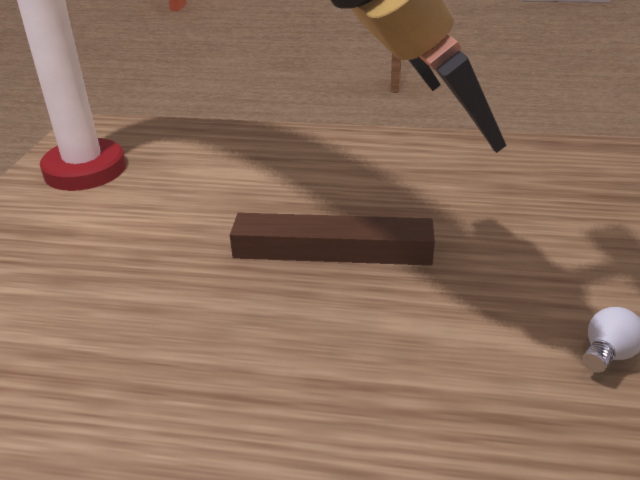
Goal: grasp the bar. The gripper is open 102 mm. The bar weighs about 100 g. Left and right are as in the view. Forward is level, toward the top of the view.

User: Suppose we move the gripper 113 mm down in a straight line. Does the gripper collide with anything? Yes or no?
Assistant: No
